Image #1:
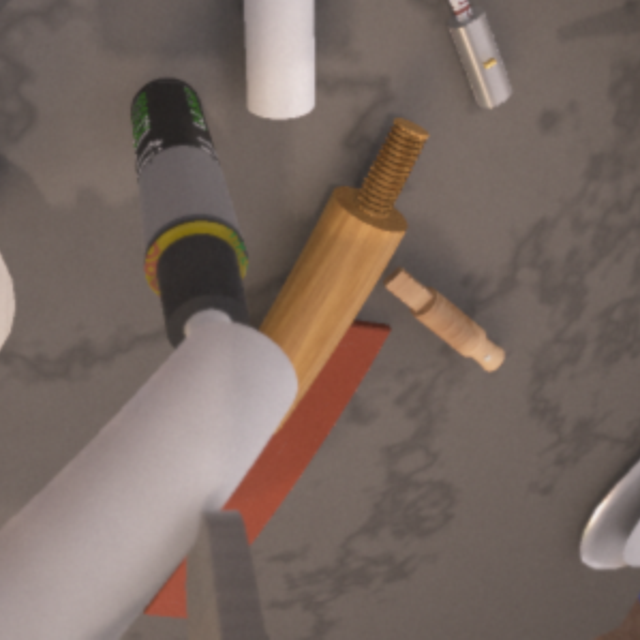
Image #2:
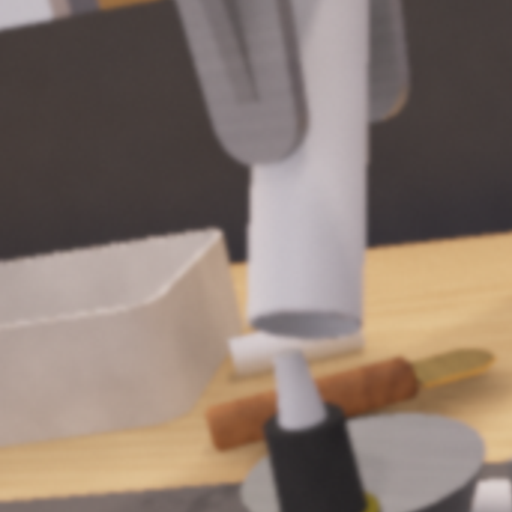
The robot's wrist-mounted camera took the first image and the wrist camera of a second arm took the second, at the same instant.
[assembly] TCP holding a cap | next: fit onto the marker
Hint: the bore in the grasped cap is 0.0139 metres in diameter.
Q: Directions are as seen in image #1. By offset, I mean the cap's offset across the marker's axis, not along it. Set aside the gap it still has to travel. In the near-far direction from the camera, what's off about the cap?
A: It's too near the camera.

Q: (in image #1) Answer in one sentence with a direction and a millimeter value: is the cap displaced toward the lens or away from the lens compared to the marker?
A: It is displaced 4 mm toward the lens.

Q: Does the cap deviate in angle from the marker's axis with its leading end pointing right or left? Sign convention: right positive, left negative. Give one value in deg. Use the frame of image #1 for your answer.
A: 34

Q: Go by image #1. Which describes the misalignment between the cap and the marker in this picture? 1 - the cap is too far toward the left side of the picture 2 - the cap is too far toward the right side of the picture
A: 2

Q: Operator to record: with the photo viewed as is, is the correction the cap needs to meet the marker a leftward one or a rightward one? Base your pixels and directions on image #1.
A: Leftward

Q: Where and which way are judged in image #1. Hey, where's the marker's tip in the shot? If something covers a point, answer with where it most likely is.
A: (216, 375)

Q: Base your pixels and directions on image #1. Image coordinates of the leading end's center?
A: (239, 370)

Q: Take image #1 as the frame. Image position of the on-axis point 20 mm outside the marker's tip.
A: (236, 490)

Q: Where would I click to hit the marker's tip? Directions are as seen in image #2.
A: (287, 352)

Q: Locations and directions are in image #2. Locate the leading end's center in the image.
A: (305, 326)

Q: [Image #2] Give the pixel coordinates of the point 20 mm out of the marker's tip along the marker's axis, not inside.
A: (255, 213)

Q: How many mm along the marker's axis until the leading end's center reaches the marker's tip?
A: 4 mm

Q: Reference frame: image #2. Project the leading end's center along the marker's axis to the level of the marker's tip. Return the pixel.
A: (312, 356)

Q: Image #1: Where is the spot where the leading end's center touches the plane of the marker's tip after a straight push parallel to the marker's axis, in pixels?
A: (234, 347)

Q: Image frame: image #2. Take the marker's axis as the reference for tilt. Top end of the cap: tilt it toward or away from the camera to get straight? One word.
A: toward

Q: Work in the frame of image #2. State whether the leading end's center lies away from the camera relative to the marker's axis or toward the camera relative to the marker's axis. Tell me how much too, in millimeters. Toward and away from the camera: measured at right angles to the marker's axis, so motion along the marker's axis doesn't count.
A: toward, 4 mm

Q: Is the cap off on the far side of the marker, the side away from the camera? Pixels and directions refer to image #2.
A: No
